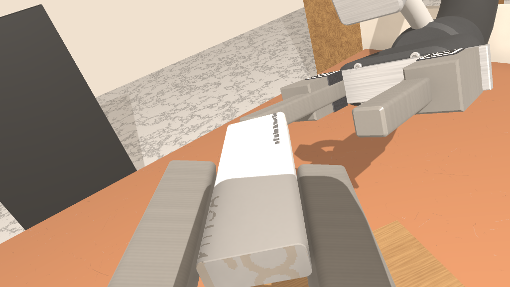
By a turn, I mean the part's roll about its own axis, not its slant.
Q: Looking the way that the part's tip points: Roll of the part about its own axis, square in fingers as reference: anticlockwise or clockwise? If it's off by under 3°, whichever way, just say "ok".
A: Anticlockwise

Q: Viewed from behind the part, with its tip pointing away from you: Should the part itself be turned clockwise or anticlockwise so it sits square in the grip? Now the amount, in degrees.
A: 17° clockwise

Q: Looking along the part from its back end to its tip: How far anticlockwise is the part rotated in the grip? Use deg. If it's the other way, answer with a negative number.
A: 17

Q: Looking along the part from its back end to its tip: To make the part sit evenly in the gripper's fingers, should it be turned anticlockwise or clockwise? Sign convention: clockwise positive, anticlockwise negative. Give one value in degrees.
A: 17
